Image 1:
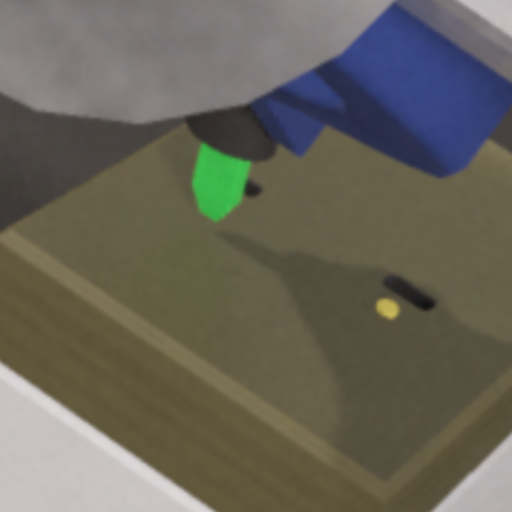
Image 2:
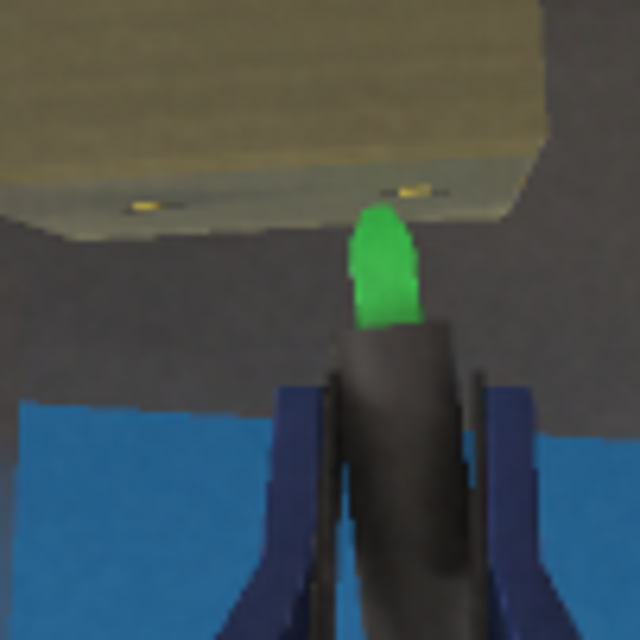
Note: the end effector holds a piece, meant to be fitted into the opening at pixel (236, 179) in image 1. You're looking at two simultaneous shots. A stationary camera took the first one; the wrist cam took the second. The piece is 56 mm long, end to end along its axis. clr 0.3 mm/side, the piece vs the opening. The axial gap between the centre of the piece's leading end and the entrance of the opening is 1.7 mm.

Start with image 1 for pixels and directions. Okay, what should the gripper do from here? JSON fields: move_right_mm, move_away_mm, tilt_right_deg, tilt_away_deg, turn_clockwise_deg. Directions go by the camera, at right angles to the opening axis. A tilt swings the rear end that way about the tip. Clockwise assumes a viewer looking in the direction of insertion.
{"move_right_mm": 1.2, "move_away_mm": 9.2, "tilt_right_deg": 4, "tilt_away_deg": 0, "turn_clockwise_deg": -4}
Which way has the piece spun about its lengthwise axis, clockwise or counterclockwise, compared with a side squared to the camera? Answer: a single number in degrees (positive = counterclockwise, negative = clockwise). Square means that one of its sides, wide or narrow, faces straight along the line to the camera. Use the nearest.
-30.3
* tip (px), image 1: (210, 214)
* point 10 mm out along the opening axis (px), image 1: (267, 90)
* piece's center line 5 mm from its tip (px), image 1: (222, 168)
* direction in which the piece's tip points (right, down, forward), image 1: [-0.23, 0.71, 0.66]
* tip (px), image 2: (377, 207)
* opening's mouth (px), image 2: (413, 193)
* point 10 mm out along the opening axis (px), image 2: (420, 324)
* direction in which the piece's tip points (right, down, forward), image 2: [-0.11, -0.99, 0.02]
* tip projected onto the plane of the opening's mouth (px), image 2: (375, 184)
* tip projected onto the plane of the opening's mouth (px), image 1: (205, 229)
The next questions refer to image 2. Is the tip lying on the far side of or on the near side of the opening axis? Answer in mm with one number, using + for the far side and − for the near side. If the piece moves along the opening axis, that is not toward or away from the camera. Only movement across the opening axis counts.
-8.9
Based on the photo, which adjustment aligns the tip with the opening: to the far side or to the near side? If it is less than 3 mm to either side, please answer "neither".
far side
